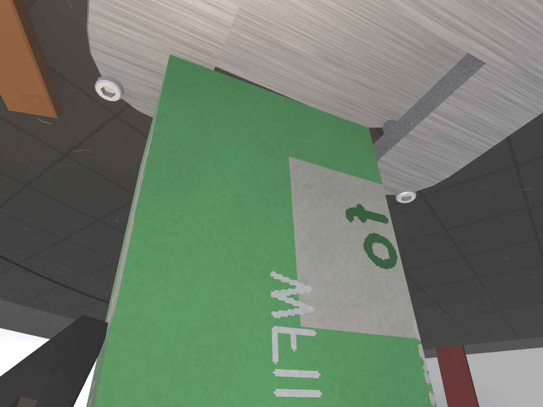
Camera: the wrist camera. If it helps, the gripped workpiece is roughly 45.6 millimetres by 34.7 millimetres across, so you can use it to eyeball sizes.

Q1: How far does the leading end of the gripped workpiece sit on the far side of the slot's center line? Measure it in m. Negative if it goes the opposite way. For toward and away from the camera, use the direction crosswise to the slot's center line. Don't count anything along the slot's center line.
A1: 0.0138
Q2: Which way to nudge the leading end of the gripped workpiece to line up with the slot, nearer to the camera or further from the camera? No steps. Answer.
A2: nearer
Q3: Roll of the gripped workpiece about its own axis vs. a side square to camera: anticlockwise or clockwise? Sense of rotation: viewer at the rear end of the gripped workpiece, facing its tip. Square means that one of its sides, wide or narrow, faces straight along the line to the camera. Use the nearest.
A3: clockwise
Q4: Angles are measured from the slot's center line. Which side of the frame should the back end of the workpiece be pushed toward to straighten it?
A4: Left
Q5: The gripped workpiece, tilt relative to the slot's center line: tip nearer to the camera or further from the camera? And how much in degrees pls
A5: nearer, 1.4°
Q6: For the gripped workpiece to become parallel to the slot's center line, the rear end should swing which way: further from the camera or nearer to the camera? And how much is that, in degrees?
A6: nearer, 1.4°
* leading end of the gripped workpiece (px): (248, 147)
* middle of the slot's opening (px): (331, 87)
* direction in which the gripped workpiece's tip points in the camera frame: [-0.02, -0.84, 0.55]
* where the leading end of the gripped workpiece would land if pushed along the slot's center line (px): (249, 133)
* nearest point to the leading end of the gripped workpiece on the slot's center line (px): (332, 101)
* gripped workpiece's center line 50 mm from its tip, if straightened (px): (227, 370)
